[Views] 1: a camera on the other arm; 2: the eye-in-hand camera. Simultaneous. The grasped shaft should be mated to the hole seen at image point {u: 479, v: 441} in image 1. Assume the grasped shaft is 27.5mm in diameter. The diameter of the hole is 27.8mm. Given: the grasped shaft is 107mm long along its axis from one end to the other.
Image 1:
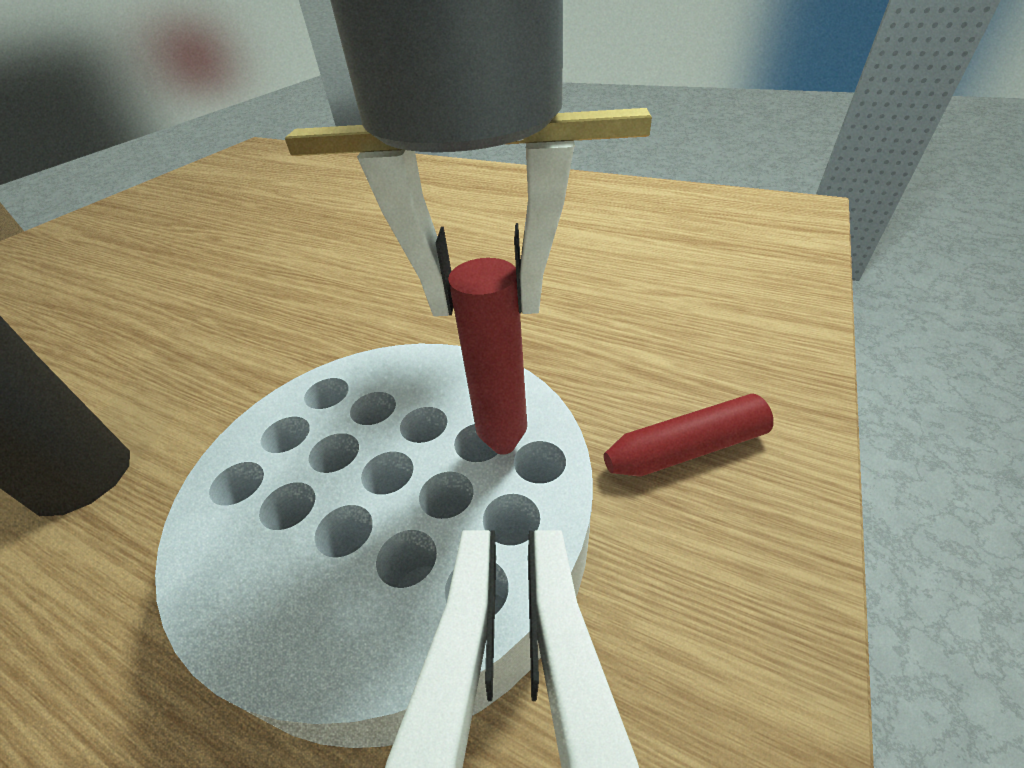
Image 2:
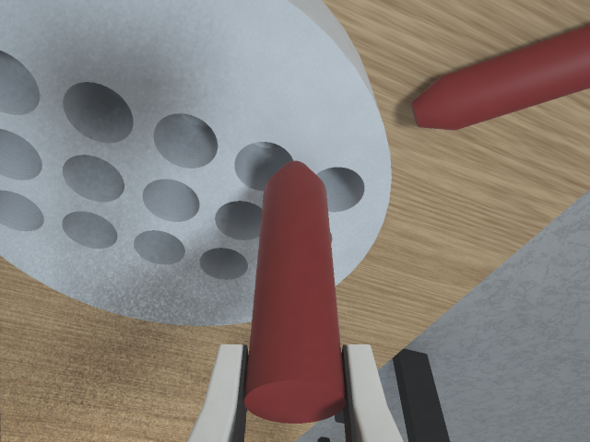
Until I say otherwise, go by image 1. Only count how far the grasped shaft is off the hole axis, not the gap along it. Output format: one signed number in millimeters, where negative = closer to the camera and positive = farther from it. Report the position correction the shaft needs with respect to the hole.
5
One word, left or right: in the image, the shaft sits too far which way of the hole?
right
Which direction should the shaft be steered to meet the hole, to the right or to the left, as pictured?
It should be steered to the left.
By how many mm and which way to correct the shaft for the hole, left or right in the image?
13 mm left
